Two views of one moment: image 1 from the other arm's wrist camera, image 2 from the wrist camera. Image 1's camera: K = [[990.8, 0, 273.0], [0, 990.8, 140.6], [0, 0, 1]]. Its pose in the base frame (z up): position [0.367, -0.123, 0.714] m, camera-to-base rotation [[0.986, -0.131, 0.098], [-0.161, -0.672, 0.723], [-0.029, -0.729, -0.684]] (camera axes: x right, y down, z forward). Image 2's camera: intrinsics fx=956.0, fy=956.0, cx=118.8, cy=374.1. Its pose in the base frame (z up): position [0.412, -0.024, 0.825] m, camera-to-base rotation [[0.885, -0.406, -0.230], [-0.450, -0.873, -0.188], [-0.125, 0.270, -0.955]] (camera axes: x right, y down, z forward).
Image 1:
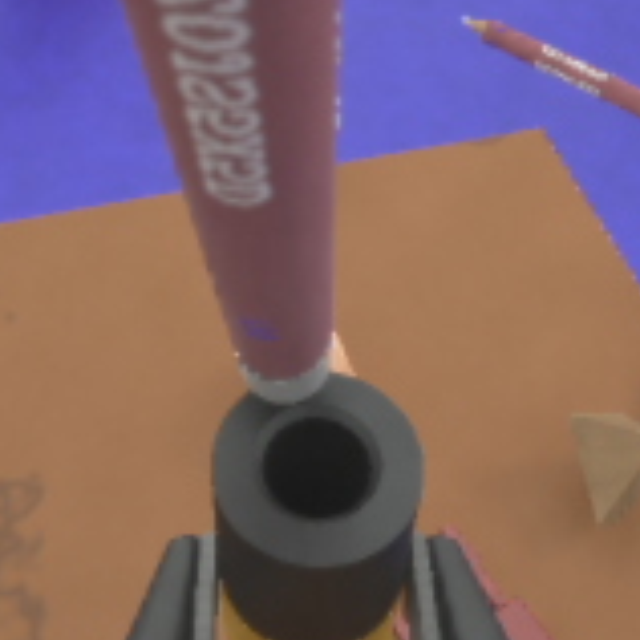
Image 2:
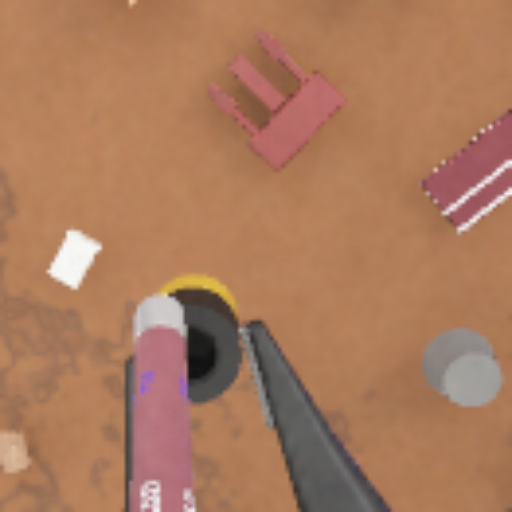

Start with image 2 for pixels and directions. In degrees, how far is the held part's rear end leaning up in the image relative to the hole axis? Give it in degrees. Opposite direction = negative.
-21
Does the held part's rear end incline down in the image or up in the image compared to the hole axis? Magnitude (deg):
down, 21 degrees
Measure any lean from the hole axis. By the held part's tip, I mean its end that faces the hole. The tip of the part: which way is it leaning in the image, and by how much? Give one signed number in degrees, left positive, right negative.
4°
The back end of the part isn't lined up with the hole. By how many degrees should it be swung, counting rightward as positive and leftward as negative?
-4°
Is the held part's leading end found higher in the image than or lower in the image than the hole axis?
higher
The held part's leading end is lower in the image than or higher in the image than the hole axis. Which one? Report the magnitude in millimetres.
higher, 10.2 mm
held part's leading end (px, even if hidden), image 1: [285, 358]
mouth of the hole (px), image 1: [316, 460]
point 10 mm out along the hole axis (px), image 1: [319, 411]
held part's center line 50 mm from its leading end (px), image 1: [261, 194]
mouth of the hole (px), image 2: [189, 355]
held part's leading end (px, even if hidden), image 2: [159, 313]
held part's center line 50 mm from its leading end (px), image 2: [162, 460]
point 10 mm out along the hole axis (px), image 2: [188, 366]
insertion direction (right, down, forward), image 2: [0.10, -0.26, 0.96]
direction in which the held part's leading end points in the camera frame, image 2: [0.03, -0.59, 0.81]
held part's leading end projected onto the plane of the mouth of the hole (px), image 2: [160, 311]
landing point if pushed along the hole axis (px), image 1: [284, 369]
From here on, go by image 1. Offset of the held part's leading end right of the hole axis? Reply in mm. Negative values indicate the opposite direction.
-4.0
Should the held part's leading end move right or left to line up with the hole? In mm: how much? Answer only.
right, 4.0 mm
